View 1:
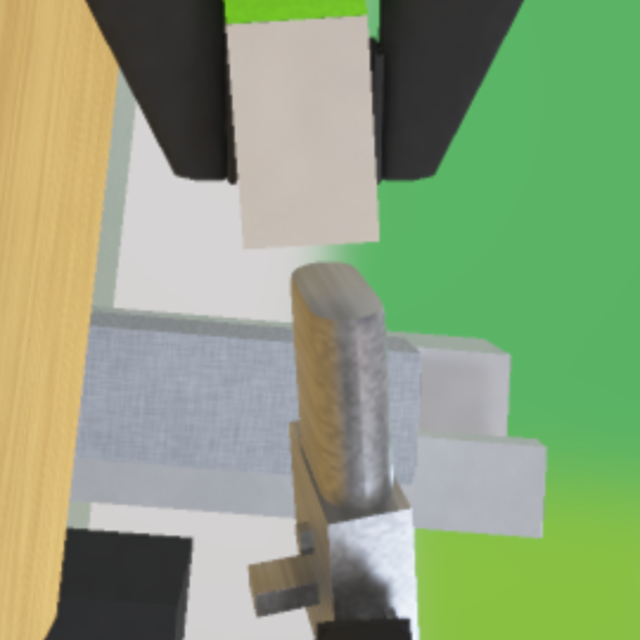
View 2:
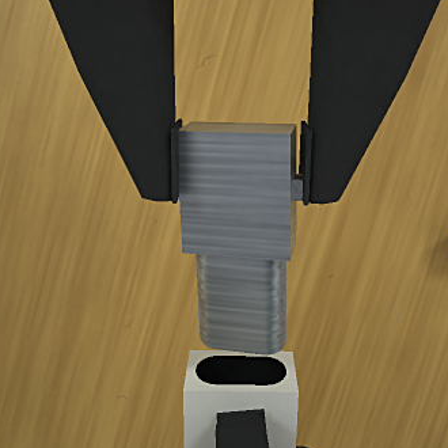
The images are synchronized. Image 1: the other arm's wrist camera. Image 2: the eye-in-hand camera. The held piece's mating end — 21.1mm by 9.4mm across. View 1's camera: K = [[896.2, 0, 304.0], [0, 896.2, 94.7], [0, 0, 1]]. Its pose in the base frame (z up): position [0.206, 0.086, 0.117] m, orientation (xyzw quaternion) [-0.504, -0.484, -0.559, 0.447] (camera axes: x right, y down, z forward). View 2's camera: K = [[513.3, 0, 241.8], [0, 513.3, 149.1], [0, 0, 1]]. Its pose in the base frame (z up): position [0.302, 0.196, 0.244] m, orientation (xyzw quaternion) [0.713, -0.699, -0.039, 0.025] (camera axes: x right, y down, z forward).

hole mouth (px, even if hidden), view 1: [311, 213]
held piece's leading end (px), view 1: [334, 288]
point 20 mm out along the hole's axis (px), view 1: [321, 362]
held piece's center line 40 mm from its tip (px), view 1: [351, 567]
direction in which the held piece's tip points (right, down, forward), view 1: [-0.06, -0.98, -0.17]
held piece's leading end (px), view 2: [242, 340]
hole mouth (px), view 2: [241, 369]
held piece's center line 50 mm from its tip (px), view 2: [237, 137]
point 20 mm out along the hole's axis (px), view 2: [242, 297]
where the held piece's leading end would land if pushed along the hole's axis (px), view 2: [241, 376]
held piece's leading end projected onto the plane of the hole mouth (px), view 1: [329, 212]
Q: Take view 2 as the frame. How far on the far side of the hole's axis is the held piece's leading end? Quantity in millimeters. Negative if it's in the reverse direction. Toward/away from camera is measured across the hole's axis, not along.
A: -2.3
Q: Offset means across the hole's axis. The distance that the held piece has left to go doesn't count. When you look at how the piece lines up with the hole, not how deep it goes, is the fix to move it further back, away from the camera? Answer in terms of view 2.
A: Yes
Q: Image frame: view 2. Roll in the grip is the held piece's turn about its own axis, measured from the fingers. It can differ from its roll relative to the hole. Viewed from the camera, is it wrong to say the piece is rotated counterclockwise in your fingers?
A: Yes
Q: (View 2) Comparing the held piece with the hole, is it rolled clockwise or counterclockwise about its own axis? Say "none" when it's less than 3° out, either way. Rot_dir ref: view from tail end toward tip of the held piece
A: clockwise
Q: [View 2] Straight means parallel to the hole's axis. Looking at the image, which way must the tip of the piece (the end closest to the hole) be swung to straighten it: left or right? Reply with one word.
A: left
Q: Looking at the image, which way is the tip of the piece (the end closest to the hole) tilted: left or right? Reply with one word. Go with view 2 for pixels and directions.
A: right
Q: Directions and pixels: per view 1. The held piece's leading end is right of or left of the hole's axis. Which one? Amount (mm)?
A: right, 2.3 mm
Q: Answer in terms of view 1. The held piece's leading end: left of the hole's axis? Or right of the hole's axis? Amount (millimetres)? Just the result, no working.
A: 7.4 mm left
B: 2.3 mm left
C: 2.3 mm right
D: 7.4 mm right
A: C
